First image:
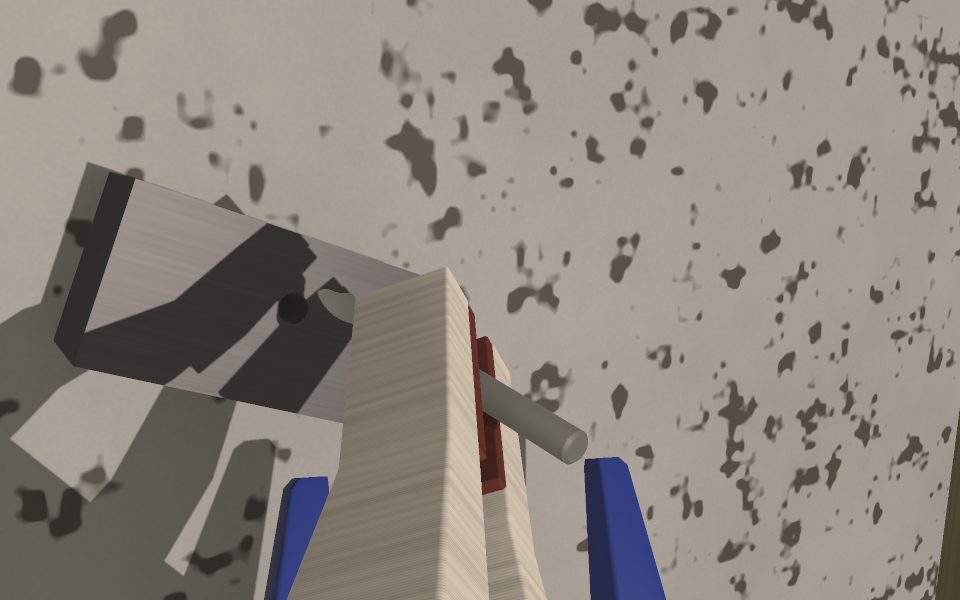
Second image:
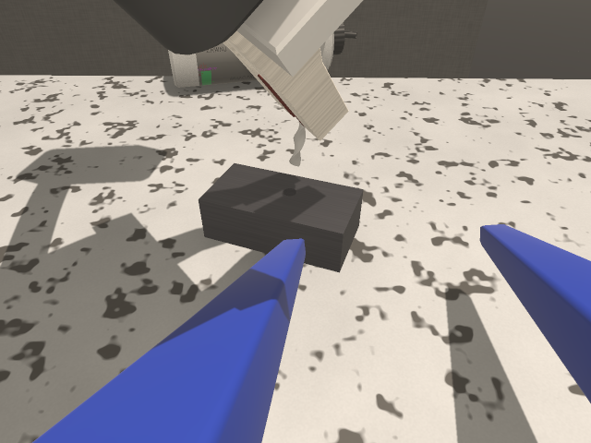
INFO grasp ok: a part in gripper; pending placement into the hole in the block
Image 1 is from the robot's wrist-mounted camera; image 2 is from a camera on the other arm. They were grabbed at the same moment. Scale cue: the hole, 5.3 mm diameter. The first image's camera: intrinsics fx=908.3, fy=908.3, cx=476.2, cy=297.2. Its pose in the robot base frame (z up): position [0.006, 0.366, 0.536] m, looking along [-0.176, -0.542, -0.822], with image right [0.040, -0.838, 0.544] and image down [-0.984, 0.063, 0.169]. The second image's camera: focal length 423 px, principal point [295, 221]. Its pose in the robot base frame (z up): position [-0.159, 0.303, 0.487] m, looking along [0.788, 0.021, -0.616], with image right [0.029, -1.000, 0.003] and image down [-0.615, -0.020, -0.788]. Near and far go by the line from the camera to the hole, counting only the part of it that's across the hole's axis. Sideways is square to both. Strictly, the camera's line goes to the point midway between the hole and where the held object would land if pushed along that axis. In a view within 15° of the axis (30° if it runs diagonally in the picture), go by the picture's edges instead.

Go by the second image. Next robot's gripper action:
Swing the part's back end 8.2° left and 10.7° to the far side, pivoting on its leading end. Move the part 2 mm left and 4 mm to the near side. Then push it straight in.
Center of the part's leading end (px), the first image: [328, 295]
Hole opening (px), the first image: [293, 308]
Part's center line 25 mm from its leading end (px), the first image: [424, 354]
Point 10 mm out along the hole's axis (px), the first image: [317, 319]
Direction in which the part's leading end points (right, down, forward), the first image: [-0.65, -0.33, 0.69]
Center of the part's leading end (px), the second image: [294, 163]
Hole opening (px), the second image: [289, 192]
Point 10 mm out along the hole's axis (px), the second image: [289, 169]
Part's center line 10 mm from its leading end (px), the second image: [298, 142]
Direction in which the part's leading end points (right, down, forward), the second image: [-0.15, 0.65, 0.74]
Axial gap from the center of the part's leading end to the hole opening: 10 mm
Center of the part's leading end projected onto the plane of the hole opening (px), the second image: [294, 186]
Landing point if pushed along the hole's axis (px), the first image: [302, 285]
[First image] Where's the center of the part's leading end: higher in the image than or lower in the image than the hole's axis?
Higher
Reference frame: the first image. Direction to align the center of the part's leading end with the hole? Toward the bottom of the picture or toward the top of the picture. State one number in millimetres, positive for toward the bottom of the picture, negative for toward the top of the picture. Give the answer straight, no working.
4
